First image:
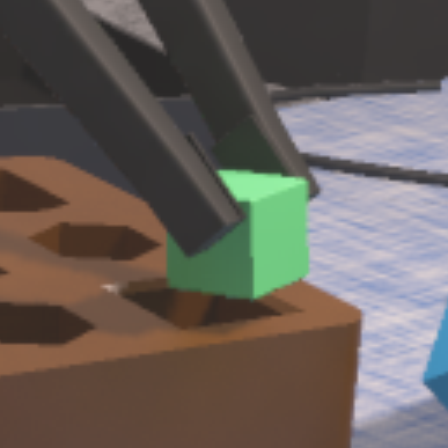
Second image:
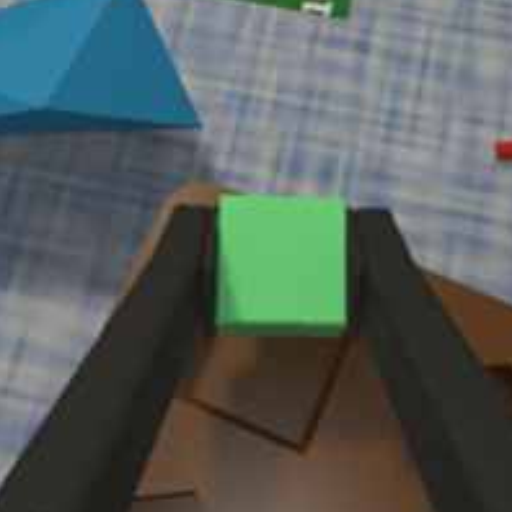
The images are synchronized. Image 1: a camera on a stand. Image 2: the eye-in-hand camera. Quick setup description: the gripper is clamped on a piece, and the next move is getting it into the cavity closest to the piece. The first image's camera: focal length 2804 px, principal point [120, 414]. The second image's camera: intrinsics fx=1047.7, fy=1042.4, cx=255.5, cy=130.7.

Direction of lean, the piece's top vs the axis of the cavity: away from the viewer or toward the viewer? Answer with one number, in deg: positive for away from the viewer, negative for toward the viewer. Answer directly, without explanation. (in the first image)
3

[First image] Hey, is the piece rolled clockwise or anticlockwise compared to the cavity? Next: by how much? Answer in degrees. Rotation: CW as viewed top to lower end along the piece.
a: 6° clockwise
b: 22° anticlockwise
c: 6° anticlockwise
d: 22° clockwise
b

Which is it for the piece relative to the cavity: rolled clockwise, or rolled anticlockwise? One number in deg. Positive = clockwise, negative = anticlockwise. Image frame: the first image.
-22

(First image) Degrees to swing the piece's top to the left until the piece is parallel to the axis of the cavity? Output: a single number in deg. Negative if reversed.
-6

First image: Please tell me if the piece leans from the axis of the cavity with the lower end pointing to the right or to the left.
Right

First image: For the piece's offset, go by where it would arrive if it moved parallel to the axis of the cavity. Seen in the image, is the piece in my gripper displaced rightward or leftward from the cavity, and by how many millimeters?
Rightward, 7.1 mm

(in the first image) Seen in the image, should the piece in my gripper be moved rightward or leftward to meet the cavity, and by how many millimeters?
Leftward, 7.1 mm

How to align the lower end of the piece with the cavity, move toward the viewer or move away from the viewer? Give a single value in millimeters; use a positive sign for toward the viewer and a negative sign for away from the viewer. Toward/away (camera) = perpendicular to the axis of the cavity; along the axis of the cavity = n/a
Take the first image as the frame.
-8.4
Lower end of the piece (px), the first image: [238, 282]
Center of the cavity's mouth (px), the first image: [202, 298]
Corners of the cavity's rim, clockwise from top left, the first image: [114, 287], [220, 272], [292, 310], [184, 325]
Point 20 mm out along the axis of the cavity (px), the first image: [209, 207]
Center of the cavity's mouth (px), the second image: [259, 342]
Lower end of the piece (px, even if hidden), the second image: [278, 277]
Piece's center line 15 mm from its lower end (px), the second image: [281, 264]
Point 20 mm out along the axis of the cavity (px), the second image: [259, 318]
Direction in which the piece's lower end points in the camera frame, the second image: [-0.01, 0.28, 0.96]
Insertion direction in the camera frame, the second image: [0.01, 0.38, 0.92]
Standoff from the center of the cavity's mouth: 6.7 mm
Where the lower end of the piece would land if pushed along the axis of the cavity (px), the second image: [278, 286]
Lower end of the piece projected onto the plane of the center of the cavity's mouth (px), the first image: [236, 313]

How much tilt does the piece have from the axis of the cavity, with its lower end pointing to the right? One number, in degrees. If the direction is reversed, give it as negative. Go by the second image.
-1

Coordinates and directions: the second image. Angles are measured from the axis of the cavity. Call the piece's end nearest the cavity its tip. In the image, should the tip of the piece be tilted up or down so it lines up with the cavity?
down

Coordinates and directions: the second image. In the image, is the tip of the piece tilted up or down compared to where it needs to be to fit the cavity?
up
